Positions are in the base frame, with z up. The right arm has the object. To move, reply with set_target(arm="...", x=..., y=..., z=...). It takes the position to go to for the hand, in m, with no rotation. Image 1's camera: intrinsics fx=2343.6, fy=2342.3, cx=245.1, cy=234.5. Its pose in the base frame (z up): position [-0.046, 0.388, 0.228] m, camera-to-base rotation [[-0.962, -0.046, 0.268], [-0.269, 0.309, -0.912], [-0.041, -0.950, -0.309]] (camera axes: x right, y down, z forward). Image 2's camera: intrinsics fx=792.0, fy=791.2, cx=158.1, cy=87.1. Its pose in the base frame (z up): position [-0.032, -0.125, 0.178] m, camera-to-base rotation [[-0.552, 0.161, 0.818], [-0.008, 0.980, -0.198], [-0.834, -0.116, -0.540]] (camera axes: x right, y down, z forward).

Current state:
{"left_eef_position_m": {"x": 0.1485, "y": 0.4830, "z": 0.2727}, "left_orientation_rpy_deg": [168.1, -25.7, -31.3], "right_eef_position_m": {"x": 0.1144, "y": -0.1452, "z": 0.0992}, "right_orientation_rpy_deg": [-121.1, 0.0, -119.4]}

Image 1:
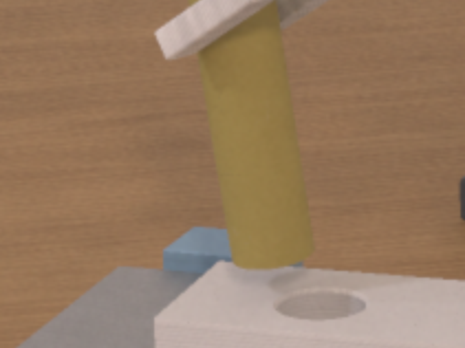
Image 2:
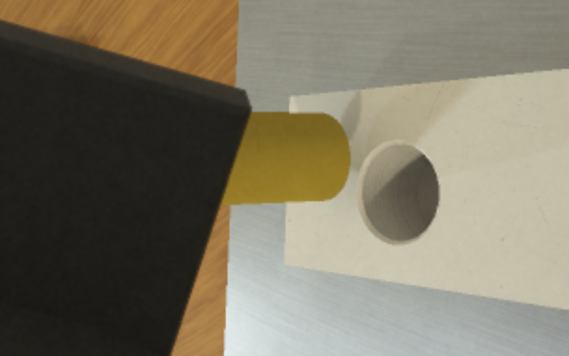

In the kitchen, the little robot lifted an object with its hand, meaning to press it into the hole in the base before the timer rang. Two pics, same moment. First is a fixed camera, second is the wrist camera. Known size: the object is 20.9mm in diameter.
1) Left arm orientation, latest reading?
[168.1, -25.7, -31.3]
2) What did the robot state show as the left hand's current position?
{"x": 0.1485, "y": 0.4830, "z": 0.2727}
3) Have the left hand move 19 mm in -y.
set_target(arm="left", x=0.1485, y=0.4640, z=0.2727)
